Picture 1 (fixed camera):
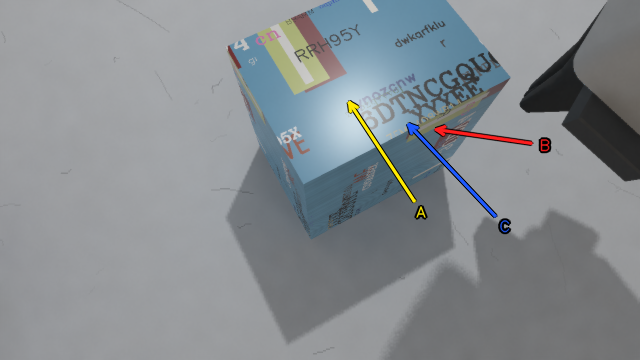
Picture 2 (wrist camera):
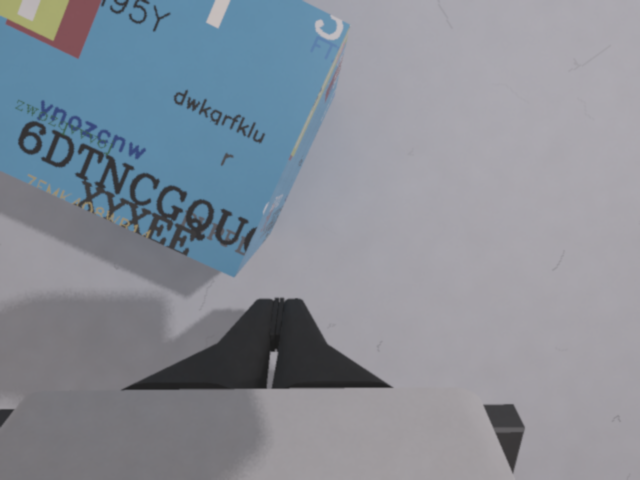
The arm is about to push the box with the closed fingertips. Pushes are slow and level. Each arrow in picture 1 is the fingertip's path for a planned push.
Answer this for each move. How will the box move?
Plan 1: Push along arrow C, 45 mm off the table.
It slides, and turns counterclockwise by about 20° (seen from above).
